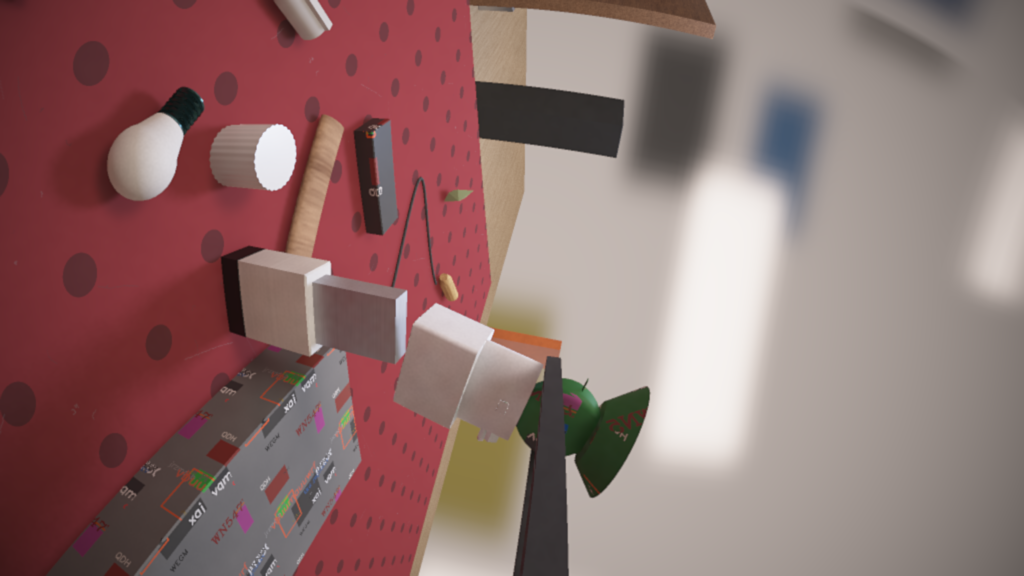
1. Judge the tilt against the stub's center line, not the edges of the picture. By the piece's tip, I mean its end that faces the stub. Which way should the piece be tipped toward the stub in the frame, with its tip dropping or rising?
dropping

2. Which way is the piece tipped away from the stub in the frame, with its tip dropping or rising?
rising

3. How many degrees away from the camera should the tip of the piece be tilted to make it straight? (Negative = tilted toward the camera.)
3°

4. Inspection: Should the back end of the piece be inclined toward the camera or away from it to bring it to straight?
The back end should be inclined 3° toward the camera.

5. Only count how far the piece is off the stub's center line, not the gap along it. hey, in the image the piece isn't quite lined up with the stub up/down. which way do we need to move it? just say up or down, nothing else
up
